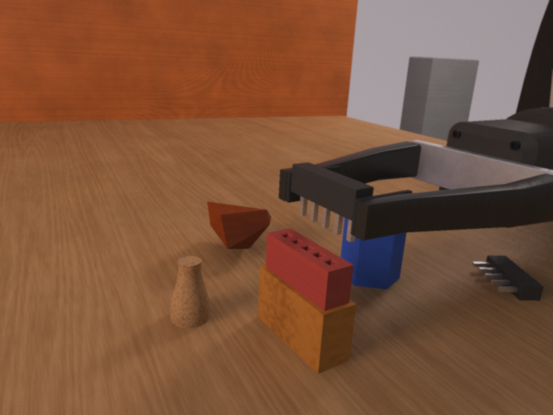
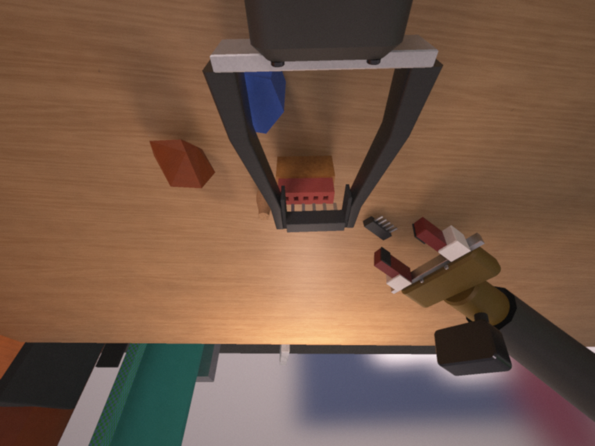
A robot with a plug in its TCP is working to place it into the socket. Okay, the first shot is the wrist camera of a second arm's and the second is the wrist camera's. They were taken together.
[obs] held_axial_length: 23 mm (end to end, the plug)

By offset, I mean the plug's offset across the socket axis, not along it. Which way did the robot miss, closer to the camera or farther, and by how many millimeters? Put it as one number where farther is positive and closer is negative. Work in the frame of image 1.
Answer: -1 mm
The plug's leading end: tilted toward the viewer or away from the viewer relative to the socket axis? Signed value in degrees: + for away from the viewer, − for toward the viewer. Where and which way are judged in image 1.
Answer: 0
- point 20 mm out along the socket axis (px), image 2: x=306, y=217
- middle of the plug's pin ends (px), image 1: x=325, y=226
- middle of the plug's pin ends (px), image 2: x=313, y=204
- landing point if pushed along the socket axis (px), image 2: x=313, y=194
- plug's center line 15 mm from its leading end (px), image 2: x=315, y=219
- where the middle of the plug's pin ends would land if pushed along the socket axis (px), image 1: x=322, y=250
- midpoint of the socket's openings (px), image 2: x=306, y=198
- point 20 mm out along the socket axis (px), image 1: x=310, y=204
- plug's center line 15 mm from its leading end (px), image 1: x=328, y=193
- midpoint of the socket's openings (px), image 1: x=307, y=247
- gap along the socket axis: 11 mm
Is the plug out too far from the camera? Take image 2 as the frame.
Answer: No
